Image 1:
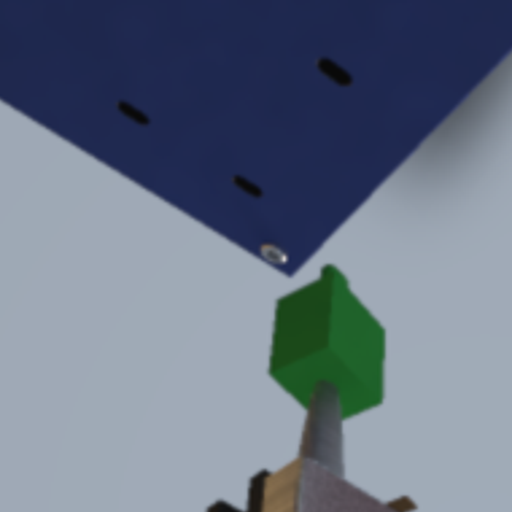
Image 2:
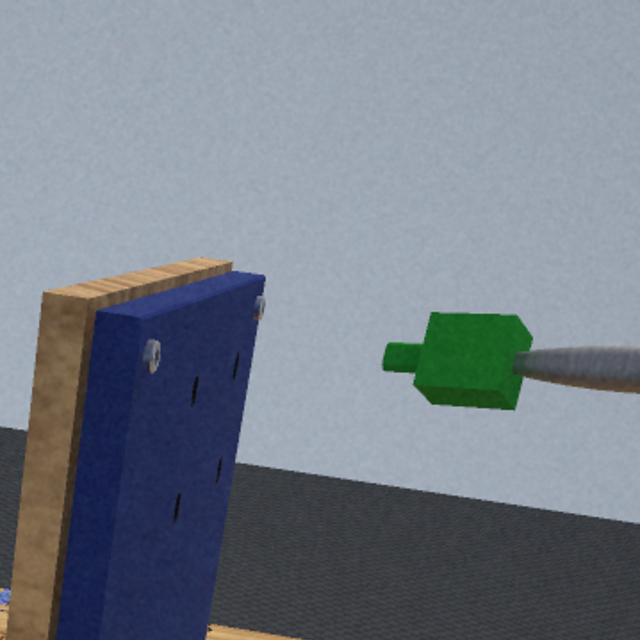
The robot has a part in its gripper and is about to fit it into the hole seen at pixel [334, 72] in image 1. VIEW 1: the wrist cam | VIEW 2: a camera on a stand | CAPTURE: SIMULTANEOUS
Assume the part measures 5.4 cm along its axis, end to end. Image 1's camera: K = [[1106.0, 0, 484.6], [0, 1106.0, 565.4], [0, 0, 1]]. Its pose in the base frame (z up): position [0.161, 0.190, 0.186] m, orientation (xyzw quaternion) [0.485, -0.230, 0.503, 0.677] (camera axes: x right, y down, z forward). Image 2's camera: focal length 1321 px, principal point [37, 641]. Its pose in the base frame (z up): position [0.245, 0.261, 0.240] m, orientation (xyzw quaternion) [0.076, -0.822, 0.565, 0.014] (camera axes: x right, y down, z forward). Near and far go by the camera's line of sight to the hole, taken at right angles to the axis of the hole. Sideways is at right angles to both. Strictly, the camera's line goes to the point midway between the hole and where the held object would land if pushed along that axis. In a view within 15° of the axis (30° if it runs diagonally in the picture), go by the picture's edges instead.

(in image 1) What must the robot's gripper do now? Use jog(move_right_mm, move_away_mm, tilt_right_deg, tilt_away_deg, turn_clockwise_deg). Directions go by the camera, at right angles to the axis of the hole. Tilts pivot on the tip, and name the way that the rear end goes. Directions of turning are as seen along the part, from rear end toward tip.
jog(-10.2, -0.8, -11, 17, -25)
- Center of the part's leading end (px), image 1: [334, 276]
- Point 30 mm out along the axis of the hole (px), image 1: [256, 246]
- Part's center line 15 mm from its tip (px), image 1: [328, 362]
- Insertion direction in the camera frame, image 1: [0.27, -0.89, 0.38]
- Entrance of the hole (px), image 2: [194, 391]
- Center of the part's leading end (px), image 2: [386, 356]
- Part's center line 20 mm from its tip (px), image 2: [520, 363]
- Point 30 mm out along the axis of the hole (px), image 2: [385, 424]
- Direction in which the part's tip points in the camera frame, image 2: [-0.79, -0.18, 0.59]
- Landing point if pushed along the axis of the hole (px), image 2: [202, 328]
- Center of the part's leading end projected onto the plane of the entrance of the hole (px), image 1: [401, 113]
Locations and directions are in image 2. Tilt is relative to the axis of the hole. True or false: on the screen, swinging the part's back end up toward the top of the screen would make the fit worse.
True
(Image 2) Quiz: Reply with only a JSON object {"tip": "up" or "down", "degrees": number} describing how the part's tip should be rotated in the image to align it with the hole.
{"tip": "up", "degrees": 5.0}
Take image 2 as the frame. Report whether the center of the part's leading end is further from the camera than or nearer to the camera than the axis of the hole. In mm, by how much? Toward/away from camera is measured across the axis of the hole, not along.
2.7 mm nearer
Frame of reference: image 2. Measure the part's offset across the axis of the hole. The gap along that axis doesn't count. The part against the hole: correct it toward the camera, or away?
away
